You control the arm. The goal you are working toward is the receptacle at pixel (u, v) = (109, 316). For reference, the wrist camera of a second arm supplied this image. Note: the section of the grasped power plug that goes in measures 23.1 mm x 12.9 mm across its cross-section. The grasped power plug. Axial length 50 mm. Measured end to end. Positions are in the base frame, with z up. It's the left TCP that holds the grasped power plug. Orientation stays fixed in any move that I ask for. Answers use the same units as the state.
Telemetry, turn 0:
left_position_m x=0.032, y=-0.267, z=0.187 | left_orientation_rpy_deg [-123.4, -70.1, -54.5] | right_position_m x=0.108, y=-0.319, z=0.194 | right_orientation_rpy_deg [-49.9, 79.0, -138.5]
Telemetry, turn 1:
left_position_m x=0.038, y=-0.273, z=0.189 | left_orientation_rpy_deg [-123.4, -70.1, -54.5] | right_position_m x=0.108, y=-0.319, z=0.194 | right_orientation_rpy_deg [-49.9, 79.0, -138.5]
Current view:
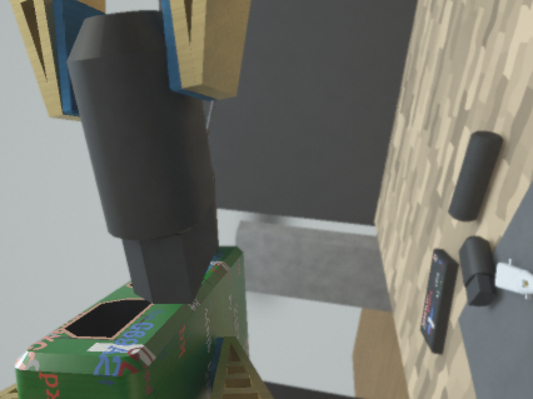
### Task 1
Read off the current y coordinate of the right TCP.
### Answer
-0.319
